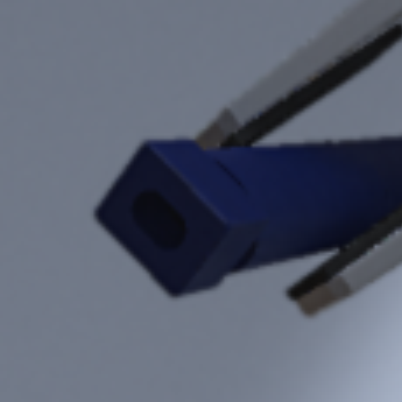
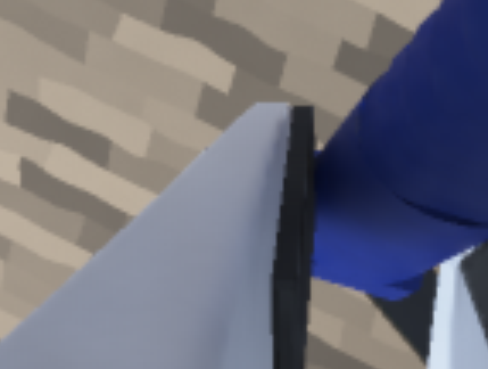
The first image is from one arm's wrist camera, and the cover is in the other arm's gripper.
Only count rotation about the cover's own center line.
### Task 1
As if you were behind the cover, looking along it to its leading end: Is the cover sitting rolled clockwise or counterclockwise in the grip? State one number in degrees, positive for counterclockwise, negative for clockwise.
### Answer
-15.4
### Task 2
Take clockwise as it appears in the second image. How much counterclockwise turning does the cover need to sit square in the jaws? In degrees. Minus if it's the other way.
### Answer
15.4
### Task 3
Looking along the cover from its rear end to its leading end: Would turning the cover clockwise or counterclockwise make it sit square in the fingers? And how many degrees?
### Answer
15.4° counterclockwise
